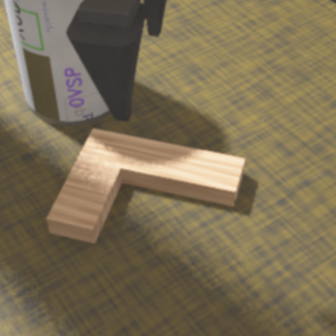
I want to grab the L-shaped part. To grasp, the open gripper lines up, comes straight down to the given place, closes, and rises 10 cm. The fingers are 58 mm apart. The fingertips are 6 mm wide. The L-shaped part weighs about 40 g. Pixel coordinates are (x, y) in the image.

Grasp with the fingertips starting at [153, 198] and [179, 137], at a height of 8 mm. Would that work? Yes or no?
Yes
